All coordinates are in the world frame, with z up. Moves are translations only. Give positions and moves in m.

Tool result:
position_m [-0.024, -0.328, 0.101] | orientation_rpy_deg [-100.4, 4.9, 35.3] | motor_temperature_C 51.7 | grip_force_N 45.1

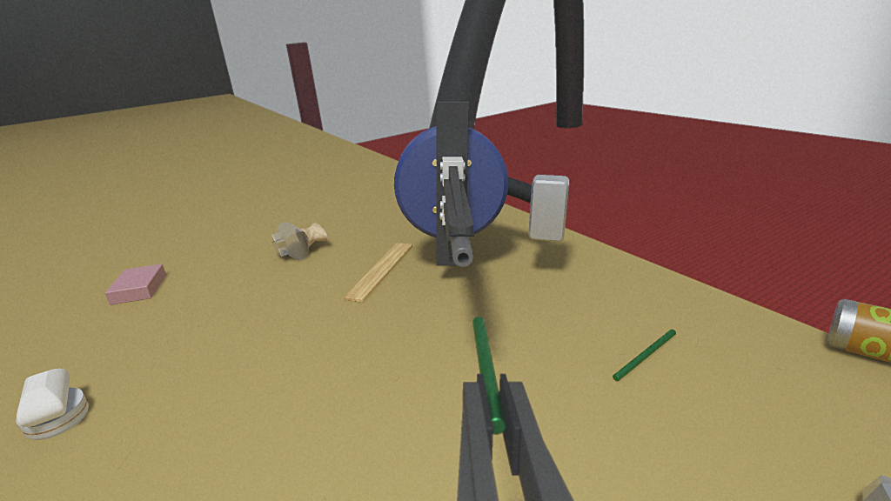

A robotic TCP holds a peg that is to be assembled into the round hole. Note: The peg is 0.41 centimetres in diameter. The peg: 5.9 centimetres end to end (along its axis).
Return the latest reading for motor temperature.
51.7 C
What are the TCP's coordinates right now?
[-0.024, -0.328, 0.101]
